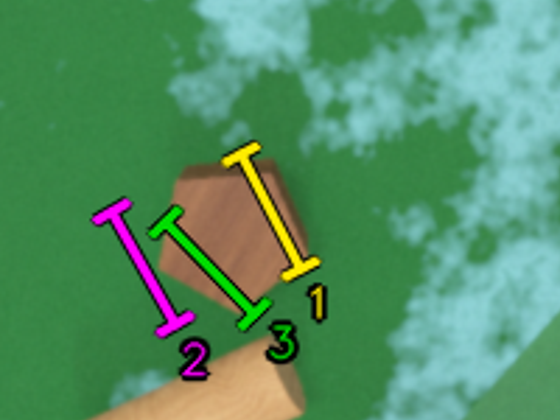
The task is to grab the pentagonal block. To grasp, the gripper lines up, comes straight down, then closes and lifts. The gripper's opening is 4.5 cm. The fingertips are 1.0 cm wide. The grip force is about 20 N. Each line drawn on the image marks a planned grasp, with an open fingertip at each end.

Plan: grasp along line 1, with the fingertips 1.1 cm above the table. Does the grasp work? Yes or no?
Yes
